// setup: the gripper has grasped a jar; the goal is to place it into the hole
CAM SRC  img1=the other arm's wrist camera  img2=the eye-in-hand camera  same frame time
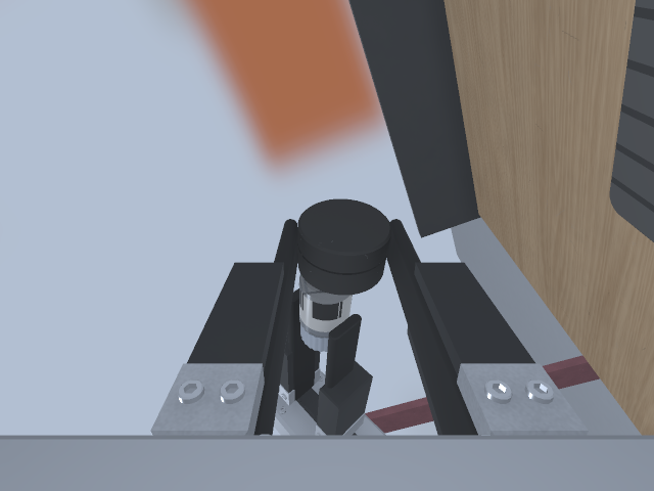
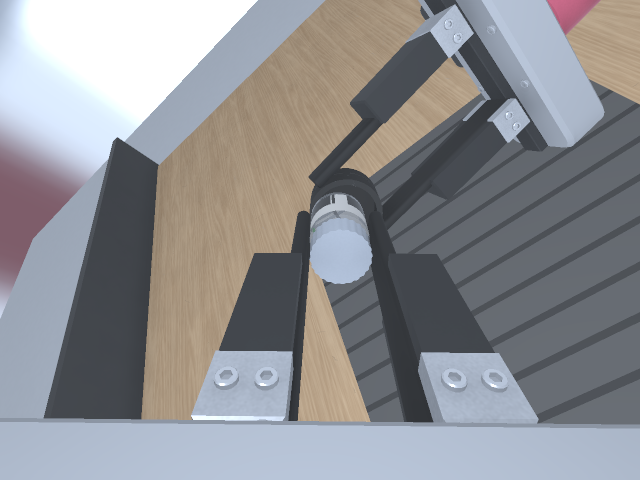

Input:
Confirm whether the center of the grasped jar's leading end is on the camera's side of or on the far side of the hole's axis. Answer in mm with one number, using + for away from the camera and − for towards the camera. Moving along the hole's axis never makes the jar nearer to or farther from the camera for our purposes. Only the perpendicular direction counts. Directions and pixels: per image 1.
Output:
1
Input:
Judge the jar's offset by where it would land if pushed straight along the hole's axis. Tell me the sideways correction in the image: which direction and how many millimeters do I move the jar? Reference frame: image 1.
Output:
Right, 6 mm
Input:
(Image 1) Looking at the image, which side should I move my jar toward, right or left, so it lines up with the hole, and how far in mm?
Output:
Right, 6 mm
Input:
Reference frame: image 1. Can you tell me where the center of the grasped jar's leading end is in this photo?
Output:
(326, 276)
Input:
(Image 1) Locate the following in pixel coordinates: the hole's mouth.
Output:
(341, 263)
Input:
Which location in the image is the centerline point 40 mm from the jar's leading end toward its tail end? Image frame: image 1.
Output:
(323, 326)
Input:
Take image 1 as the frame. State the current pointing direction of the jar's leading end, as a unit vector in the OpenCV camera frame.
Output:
[0.05, -0.77, -0.64]
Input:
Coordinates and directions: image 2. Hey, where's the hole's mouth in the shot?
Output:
(346, 214)
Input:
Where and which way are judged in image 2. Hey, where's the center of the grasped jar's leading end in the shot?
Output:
(337, 215)
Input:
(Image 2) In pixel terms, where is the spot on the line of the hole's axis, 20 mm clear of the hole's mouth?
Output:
(348, 229)
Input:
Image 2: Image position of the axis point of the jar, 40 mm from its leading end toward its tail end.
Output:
(340, 251)
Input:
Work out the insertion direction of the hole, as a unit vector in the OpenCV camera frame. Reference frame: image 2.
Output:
[0.01, -0.45, 0.89]
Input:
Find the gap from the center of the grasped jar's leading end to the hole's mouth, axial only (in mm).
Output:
10 mm
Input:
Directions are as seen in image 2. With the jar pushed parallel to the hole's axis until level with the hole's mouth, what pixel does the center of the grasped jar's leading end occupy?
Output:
(336, 208)
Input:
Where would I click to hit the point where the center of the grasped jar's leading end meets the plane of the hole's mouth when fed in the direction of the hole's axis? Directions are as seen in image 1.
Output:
(327, 261)
